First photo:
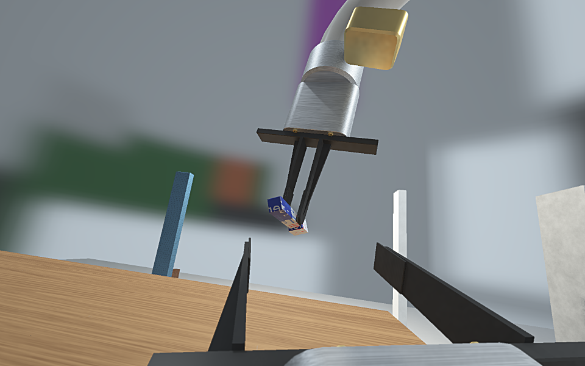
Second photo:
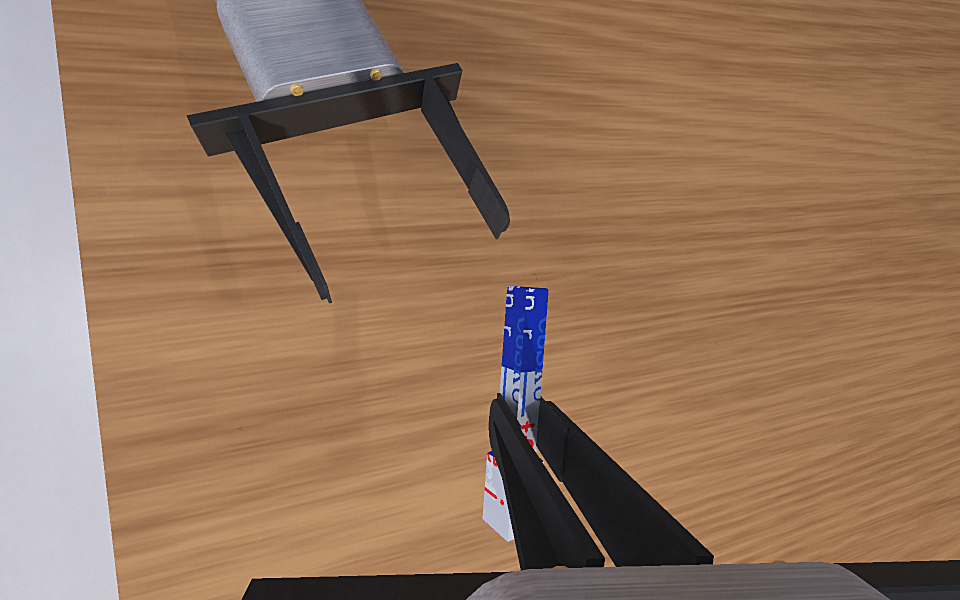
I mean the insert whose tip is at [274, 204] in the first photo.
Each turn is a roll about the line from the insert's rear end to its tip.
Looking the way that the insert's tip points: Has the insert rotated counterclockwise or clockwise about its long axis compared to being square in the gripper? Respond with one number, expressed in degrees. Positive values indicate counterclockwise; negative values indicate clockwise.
-26

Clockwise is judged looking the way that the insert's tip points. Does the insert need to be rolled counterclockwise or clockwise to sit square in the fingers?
Counterclockwise
